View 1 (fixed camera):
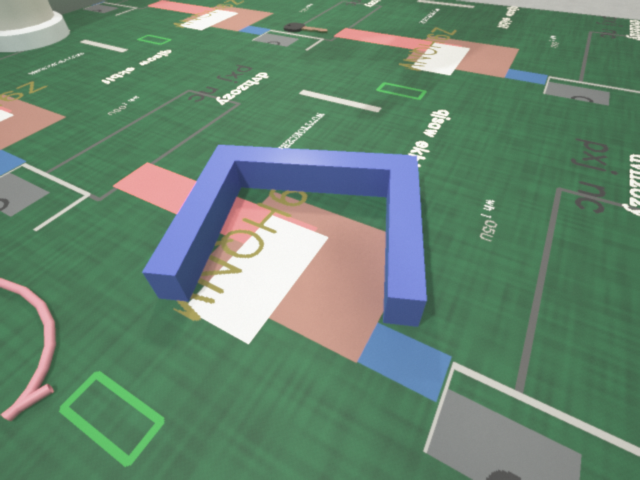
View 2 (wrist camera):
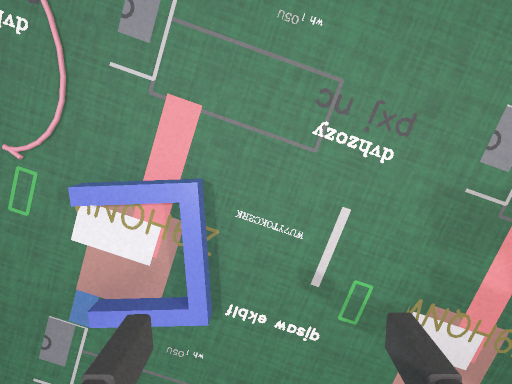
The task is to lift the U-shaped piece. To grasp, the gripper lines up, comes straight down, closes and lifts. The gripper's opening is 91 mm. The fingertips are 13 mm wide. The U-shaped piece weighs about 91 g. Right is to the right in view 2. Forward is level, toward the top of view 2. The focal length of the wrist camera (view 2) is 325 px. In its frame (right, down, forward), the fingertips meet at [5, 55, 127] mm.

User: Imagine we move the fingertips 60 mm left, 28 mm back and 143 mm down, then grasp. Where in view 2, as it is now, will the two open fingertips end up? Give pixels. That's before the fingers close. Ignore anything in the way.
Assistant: [140, 257] and [247, 255]

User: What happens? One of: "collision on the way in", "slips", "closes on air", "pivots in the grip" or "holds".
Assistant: holds

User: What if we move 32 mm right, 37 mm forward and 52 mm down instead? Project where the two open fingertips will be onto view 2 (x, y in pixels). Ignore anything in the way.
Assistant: [241, 209] and [415, 206]
